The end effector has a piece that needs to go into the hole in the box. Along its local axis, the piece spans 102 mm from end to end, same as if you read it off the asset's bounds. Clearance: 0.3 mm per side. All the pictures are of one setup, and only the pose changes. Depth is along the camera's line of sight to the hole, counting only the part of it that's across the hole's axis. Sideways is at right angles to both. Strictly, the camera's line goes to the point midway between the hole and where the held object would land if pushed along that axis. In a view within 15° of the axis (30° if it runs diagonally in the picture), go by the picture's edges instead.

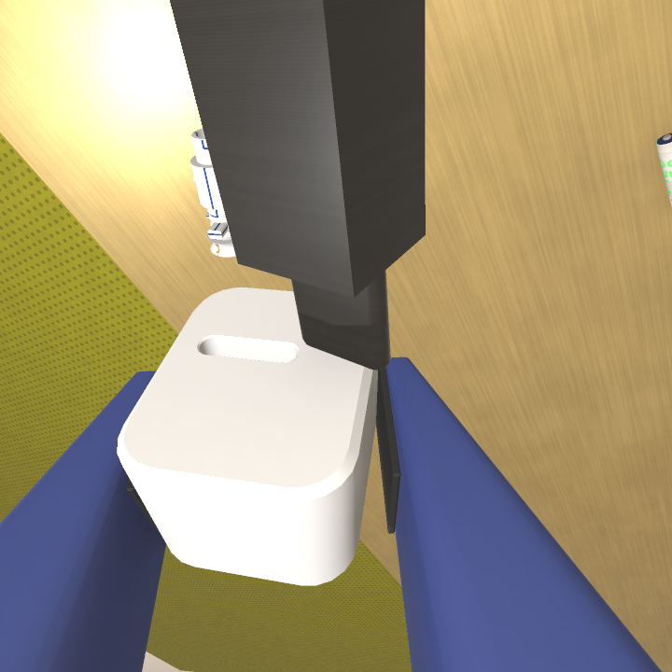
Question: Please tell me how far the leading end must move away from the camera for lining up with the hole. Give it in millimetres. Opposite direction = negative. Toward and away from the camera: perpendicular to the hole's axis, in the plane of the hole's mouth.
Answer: 4.4
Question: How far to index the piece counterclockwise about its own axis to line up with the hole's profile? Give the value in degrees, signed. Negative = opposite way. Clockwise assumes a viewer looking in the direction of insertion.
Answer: 25
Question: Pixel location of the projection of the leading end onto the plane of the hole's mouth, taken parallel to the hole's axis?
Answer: (345, 361)

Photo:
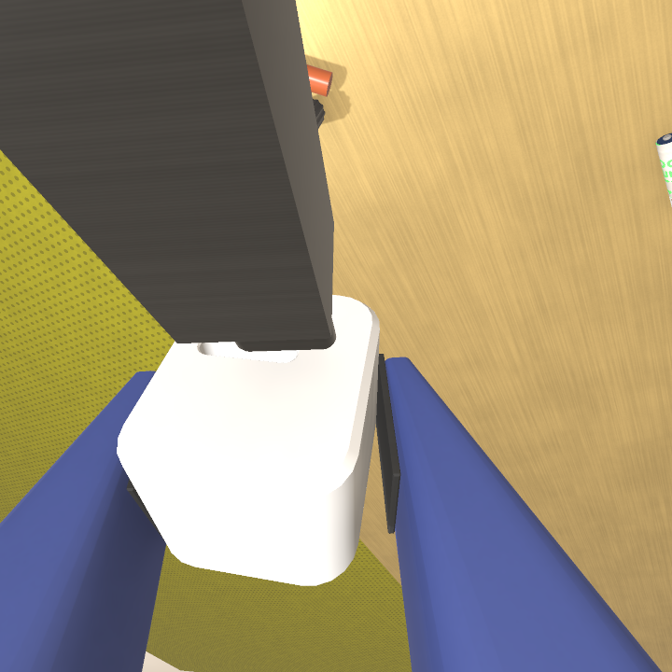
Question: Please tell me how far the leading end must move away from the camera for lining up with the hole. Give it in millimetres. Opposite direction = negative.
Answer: 2.1
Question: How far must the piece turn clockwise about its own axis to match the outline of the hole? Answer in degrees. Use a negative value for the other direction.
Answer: 8
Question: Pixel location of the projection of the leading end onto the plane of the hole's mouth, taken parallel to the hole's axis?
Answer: (288, 353)

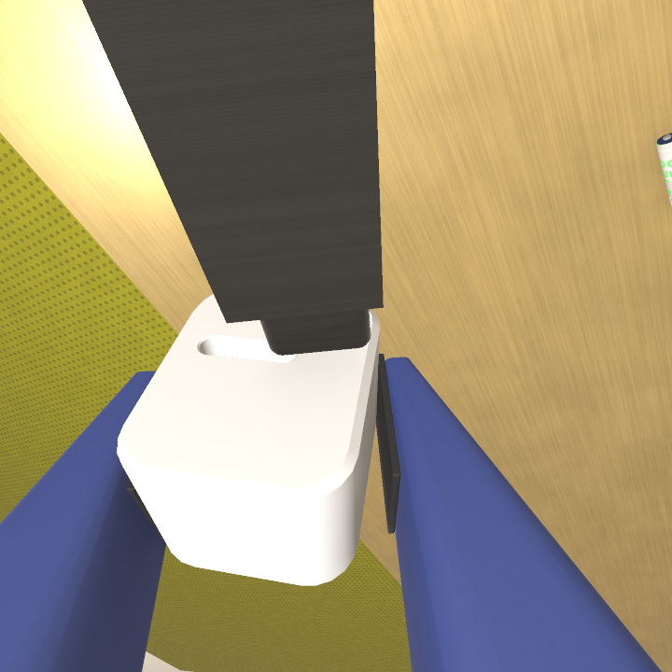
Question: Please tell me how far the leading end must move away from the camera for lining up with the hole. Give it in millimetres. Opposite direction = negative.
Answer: 3.0
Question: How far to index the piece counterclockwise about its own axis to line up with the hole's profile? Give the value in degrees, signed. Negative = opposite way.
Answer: -12
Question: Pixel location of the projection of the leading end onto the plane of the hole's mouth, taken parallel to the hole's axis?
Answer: (321, 354)

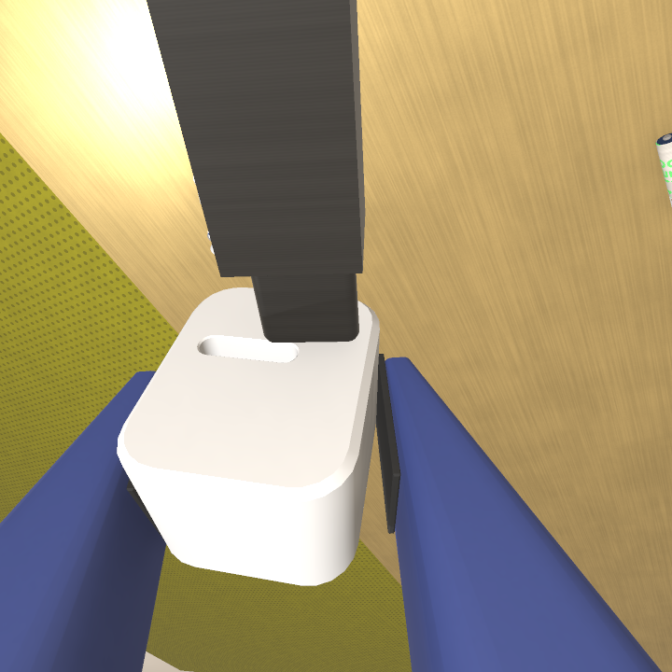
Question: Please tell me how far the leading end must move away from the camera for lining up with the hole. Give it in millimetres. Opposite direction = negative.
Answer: -0.2
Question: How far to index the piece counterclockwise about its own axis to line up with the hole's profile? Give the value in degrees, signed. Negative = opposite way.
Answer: -6
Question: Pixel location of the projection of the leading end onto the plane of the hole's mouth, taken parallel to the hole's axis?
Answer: (312, 338)

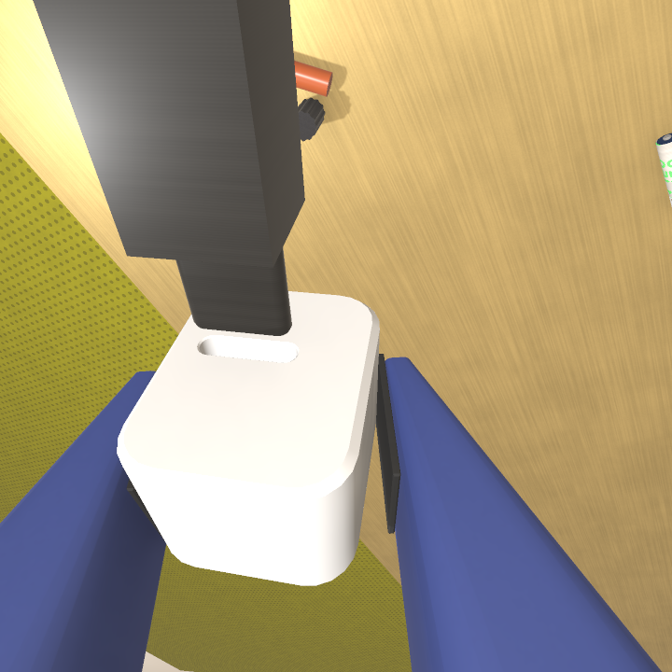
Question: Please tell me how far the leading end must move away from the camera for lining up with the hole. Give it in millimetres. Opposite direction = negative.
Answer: 0.0
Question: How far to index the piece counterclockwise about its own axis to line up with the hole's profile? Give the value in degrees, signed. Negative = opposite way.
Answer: 0
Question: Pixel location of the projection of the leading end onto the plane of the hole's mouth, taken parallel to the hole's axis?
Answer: (247, 348)

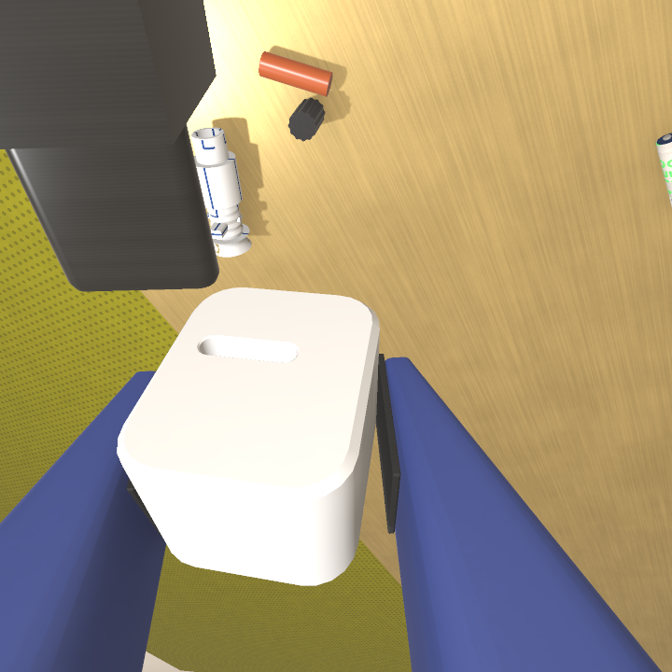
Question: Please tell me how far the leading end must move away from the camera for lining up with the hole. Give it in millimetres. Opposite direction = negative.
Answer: 10.0
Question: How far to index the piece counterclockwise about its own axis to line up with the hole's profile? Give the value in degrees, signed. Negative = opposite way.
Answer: -10
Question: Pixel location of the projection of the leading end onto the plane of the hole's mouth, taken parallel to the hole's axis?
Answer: (197, 426)

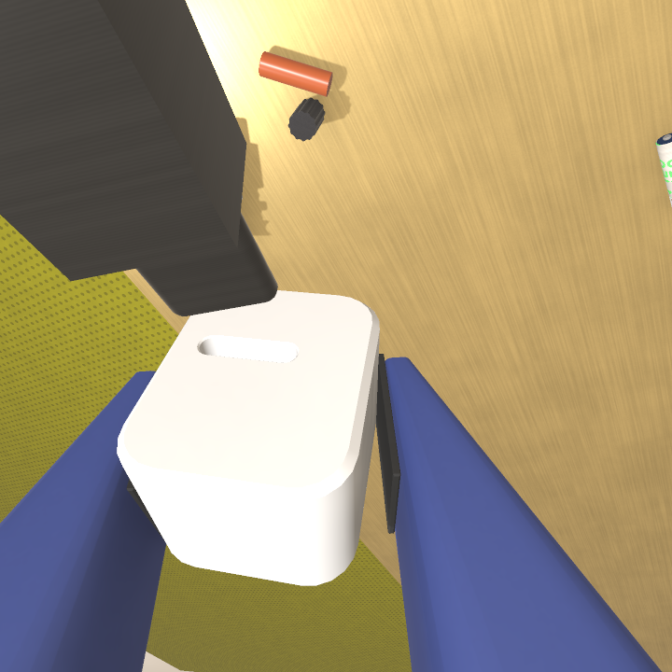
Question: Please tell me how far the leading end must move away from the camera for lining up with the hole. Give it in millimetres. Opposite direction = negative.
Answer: 2.3
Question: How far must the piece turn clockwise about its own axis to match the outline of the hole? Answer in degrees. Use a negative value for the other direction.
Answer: 11
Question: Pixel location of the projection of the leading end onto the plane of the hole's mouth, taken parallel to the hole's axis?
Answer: (240, 363)

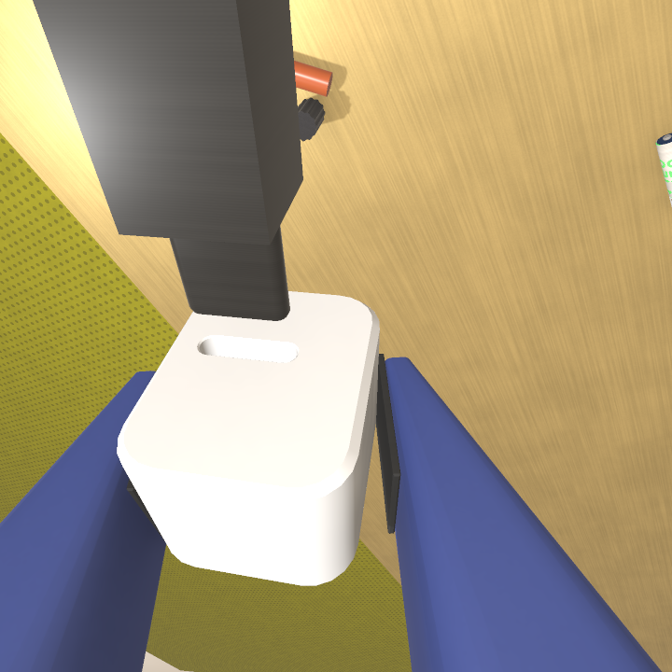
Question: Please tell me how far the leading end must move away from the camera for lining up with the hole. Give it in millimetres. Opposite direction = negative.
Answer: 0.0
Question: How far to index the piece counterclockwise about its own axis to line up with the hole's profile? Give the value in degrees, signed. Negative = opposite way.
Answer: 0
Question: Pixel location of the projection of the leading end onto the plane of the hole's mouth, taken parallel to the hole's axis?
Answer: (247, 348)
